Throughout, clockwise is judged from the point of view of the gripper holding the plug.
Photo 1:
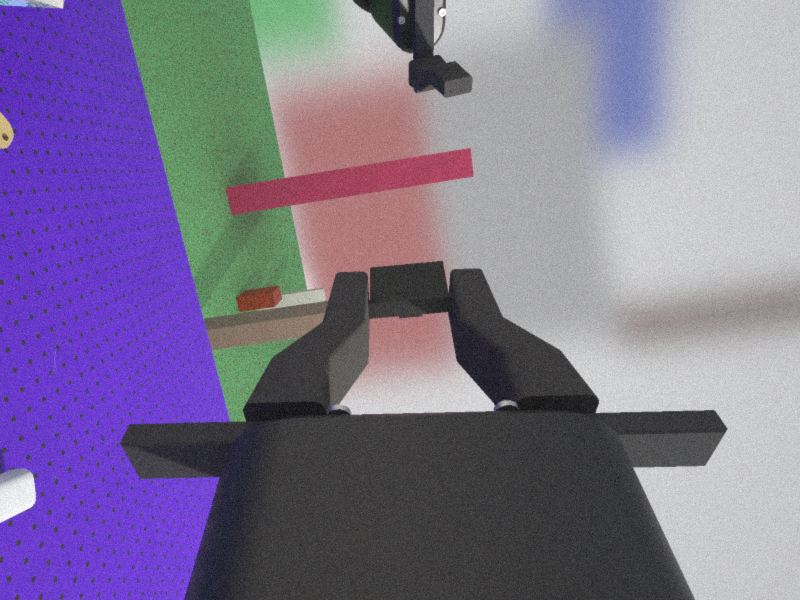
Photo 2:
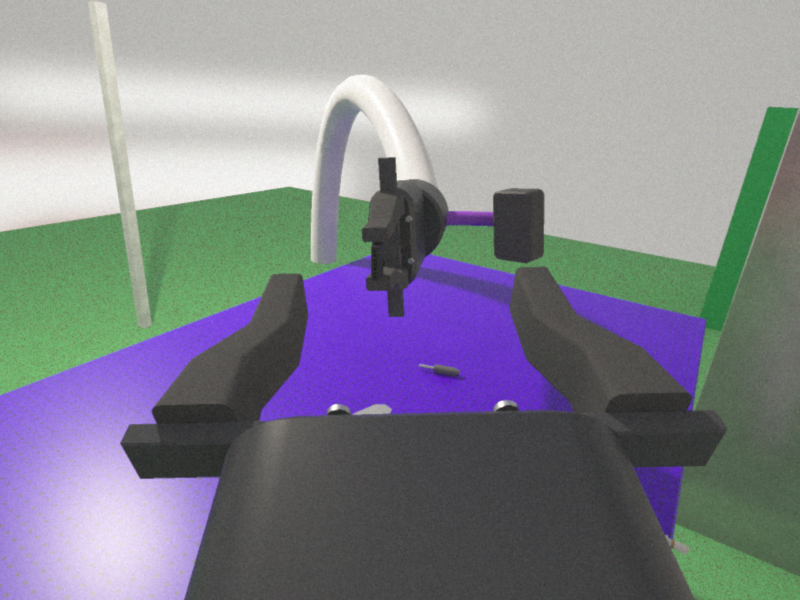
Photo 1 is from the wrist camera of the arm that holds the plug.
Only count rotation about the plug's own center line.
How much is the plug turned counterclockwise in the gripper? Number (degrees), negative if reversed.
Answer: 4
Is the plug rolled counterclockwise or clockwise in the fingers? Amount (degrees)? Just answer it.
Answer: counterclockwise, 4 degrees
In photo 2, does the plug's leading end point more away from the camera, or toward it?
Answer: toward
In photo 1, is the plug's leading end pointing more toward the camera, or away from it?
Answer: away
